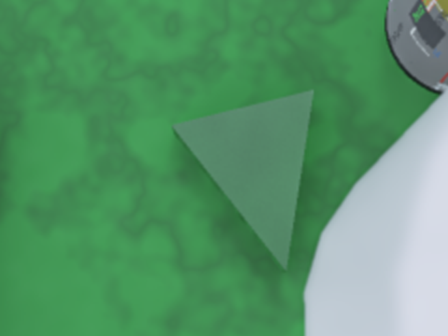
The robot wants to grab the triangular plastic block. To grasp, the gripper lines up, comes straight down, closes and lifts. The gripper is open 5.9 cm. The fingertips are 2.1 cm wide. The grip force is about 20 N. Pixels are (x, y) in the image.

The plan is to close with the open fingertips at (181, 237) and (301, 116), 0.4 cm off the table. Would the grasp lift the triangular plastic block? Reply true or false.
false
